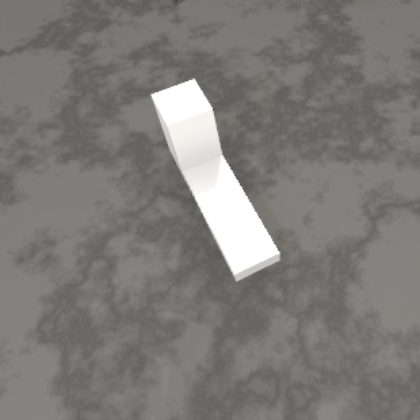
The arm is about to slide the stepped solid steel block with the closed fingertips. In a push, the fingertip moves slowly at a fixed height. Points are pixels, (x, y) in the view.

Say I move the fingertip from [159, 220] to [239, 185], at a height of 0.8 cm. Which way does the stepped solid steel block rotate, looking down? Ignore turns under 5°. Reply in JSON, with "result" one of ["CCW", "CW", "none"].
{"result": "CCW"}
